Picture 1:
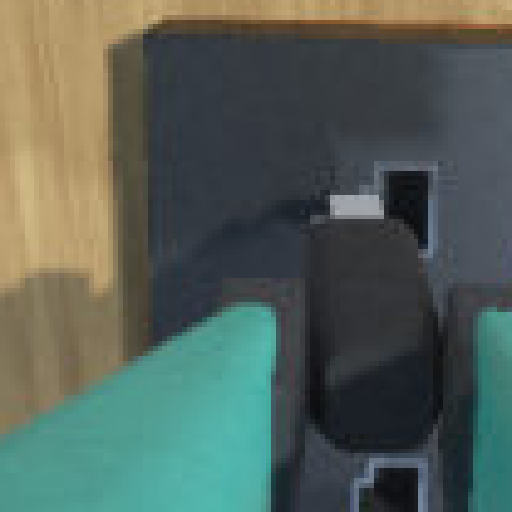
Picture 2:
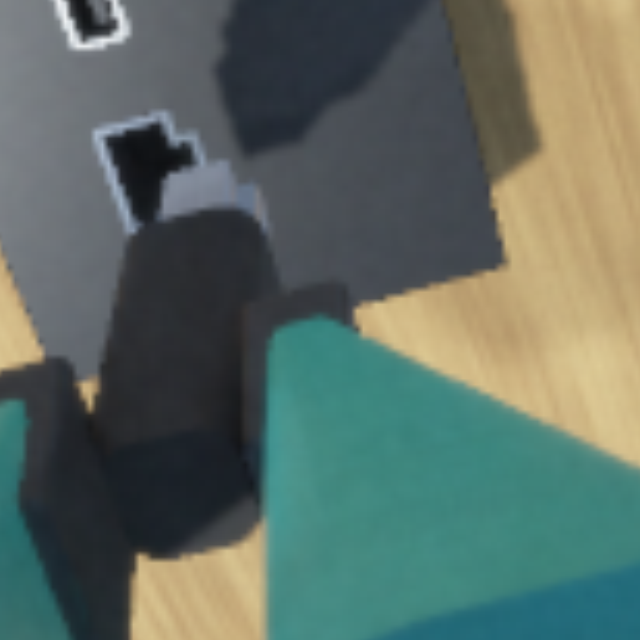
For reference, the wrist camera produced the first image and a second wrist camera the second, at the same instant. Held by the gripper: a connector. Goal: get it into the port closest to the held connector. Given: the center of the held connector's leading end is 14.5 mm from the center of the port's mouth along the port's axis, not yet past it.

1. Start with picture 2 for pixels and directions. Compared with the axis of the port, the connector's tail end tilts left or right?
left
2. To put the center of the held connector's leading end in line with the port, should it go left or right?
left
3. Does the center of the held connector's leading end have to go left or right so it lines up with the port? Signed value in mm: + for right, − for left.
-7
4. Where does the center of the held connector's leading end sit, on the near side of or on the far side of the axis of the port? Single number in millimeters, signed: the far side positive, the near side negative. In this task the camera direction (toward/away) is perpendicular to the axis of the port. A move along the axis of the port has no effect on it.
-2
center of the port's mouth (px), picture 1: (404, 210)
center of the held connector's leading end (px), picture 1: (353, 235)
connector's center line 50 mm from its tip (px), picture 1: (377, 386)
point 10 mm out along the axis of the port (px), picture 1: (405, 227)
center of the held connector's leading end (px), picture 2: (212, 213)
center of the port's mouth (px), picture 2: (148, 174)
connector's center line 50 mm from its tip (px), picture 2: (184, 471)
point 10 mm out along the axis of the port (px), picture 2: (149, 213)
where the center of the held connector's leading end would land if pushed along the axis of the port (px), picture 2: (207, 155)
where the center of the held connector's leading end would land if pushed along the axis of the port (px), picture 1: (356, 210)
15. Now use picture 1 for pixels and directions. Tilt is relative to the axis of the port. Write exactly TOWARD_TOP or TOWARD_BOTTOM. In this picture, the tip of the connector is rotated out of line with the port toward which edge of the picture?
TOWARD_TOP
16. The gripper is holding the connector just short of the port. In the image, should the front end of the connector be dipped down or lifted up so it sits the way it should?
down
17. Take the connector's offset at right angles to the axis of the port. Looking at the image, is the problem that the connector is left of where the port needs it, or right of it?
It's left of it.
